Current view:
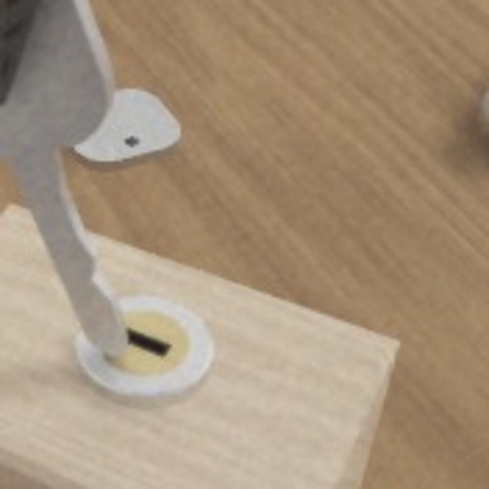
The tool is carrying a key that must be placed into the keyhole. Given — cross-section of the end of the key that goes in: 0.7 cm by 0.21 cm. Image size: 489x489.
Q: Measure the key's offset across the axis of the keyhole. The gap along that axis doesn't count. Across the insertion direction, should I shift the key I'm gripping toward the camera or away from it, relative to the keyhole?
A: I should shift it away from the camera.
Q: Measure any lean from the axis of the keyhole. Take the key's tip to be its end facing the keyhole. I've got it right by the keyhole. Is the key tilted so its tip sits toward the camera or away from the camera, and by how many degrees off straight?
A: Tip toward the camera, 9°
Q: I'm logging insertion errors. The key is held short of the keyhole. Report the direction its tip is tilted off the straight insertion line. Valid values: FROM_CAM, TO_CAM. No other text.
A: TO_CAM
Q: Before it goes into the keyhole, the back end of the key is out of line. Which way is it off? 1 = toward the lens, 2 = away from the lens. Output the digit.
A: 2
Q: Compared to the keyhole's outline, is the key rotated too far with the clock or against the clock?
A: against
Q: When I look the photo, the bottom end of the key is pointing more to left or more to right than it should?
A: right
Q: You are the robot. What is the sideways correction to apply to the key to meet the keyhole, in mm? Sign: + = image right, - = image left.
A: +4 mm
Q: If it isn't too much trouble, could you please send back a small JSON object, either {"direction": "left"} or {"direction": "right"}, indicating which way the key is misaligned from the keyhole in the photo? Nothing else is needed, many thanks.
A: {"direction": "left"}
